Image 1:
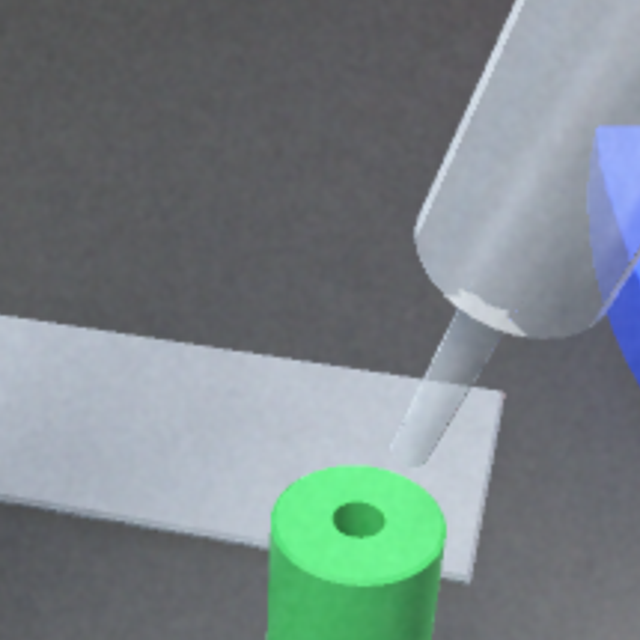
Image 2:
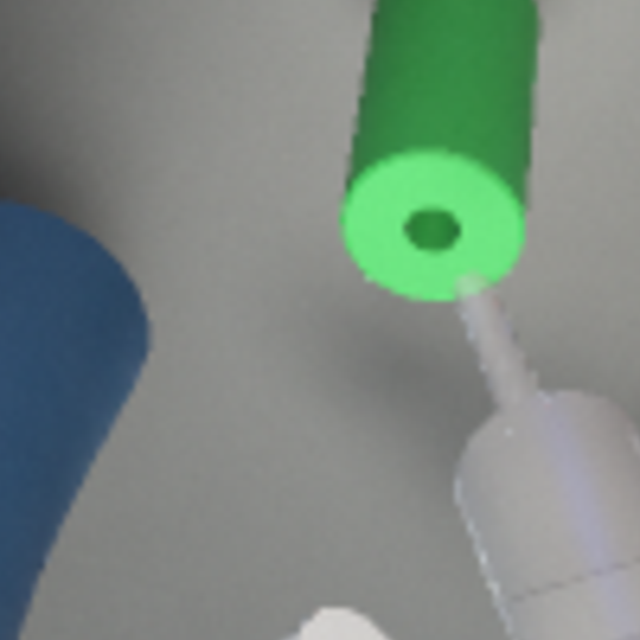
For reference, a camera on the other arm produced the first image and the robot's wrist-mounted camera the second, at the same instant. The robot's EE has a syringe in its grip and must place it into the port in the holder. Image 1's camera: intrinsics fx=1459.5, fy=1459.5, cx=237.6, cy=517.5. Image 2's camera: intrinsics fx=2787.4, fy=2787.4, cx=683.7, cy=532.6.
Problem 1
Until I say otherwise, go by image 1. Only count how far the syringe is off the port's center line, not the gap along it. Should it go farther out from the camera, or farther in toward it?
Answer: Farther out from the camera, 1.3 mm.

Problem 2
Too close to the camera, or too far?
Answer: Too close.

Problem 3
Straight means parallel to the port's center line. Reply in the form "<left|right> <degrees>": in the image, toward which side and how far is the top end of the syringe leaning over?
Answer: right 14

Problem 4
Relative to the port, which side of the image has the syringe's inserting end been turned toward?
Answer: Left

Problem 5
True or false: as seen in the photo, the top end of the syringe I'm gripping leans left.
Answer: False

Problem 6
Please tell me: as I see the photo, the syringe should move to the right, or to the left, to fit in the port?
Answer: To the left

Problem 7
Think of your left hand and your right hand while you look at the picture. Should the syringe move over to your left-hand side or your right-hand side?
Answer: It should move over to the left-hand side.

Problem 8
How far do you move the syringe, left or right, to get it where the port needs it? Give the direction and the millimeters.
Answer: 3.5 mm left

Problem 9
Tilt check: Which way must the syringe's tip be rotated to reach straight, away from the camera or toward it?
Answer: The tip must be rotated 11° toward the camera.

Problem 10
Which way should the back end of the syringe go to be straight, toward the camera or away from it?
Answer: Away from the camera, by 11°.

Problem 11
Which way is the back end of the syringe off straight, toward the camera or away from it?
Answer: Toward the camera, by 11°.
